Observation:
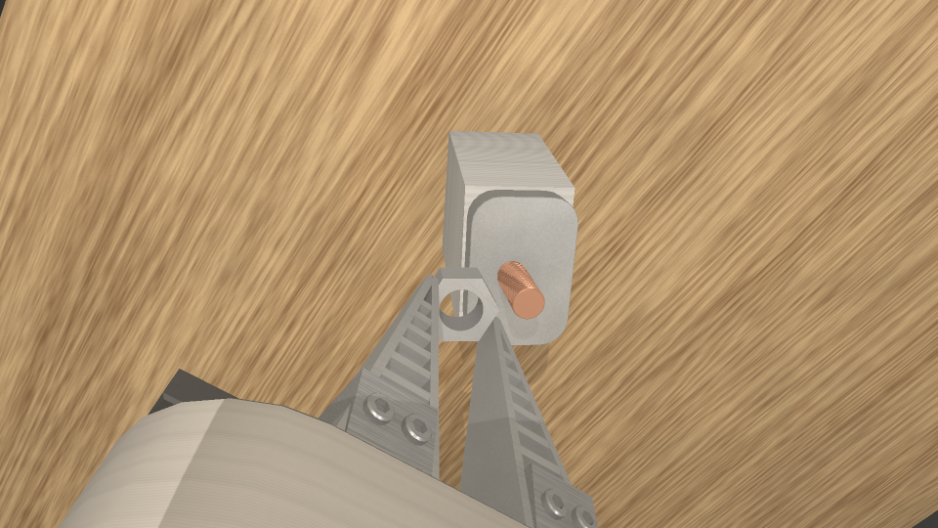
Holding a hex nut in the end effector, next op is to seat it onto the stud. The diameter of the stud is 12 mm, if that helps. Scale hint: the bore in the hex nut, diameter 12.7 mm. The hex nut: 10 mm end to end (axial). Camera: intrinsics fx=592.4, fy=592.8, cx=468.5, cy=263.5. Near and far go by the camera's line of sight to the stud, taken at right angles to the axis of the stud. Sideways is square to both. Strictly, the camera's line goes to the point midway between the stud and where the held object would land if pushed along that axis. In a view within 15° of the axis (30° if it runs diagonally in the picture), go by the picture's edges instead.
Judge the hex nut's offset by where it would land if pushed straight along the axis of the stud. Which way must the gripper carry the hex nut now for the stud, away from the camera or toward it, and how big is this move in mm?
Away from the camera, 22.2 mm.
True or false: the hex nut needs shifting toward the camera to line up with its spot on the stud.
False
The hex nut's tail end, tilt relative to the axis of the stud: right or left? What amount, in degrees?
0 degrees
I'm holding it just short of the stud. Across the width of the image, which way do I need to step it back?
To the right.
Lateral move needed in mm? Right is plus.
20.0 mm
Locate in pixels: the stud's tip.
[528, 304]
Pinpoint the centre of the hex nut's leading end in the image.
[457, 297]
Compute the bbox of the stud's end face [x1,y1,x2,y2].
[512, 288, 545, 319]
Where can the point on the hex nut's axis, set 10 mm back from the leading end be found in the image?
[461, 310]
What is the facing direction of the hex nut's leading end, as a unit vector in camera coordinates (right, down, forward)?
[-0.13, -0.31, 0.94]
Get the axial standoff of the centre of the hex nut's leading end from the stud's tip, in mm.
20.0 mm
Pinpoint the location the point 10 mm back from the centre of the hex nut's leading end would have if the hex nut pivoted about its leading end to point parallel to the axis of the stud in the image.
[461, 310]
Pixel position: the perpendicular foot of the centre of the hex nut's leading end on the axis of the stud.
[543, 329]
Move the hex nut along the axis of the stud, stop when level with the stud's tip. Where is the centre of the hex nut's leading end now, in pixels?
[450, 274]
